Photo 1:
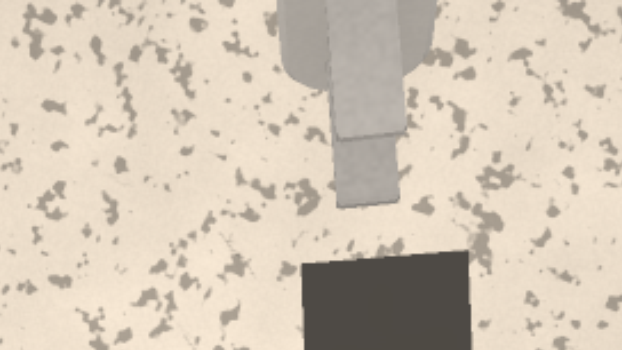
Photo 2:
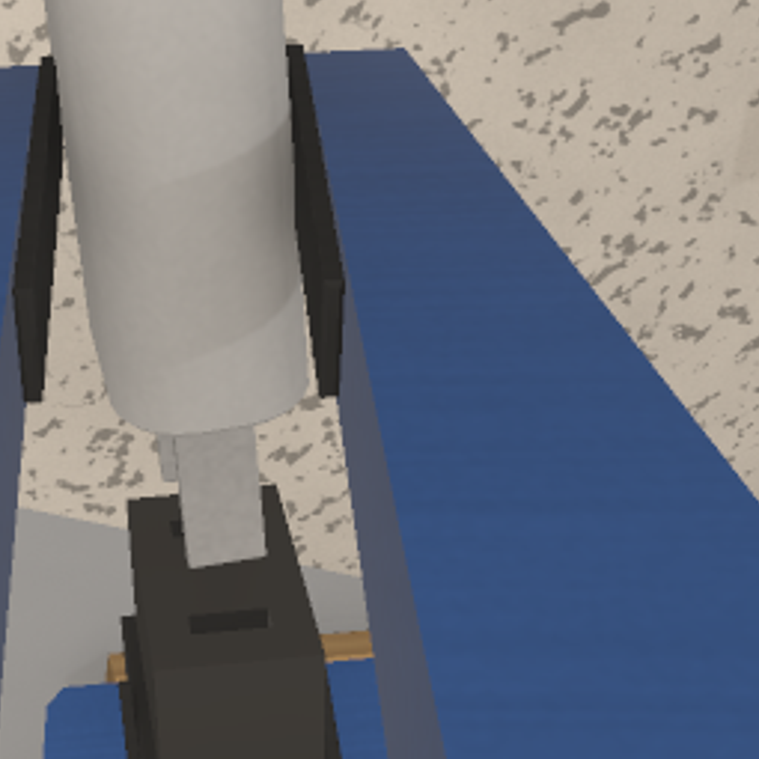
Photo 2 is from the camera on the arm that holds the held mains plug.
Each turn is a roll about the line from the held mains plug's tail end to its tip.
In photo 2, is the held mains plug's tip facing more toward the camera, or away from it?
away
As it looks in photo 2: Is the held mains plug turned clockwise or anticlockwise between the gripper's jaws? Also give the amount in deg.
9 degrees anticlockwise
